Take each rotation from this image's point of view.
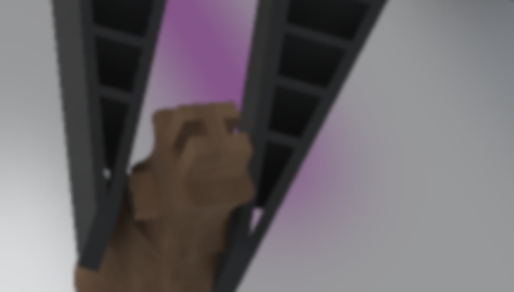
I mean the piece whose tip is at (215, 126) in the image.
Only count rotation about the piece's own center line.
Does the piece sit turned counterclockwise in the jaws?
Yes
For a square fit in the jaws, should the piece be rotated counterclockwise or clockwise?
Clockwise
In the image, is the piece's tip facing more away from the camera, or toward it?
Toward
